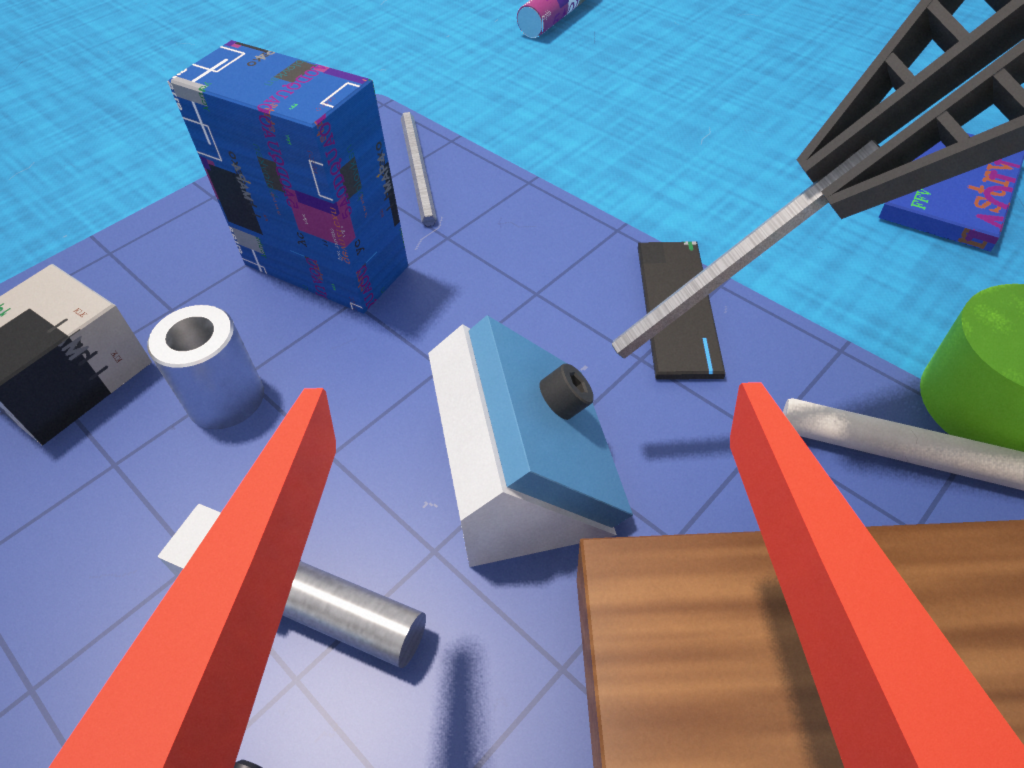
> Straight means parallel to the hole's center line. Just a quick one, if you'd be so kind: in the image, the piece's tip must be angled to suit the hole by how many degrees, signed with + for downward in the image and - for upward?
-2°
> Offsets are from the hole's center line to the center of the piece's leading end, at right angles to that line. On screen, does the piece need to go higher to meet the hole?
No
